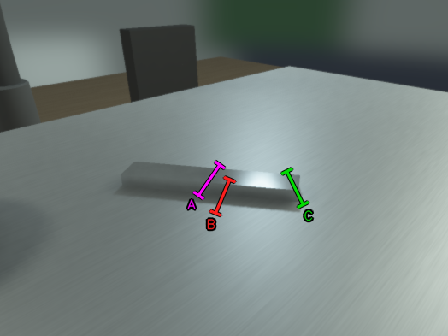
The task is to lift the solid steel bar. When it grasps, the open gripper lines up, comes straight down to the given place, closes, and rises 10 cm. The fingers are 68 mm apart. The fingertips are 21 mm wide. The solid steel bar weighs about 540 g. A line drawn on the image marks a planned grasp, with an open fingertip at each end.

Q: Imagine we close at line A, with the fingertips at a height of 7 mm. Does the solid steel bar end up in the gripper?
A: Yes
